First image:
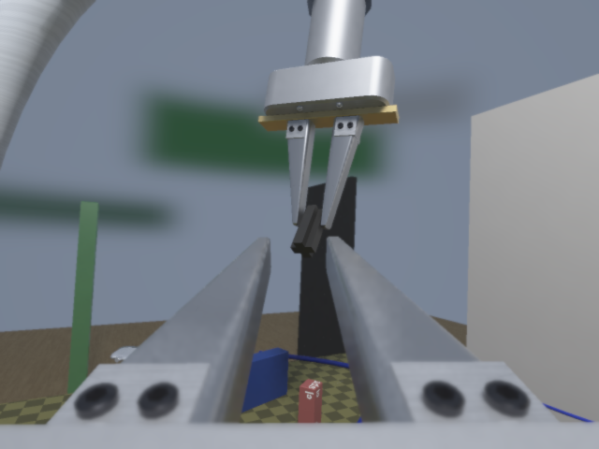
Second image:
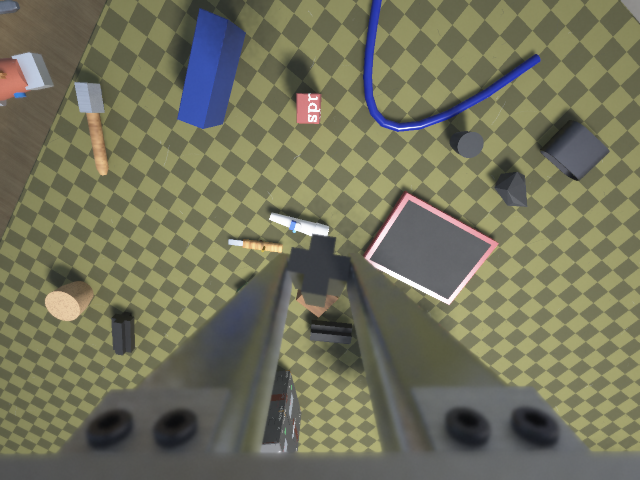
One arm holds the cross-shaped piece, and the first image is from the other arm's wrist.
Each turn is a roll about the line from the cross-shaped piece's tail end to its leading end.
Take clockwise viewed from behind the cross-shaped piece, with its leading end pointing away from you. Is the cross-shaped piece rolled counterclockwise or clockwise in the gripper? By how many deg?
11 deg clockwise
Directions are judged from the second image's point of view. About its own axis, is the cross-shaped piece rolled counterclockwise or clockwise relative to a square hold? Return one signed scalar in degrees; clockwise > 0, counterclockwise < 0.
+11
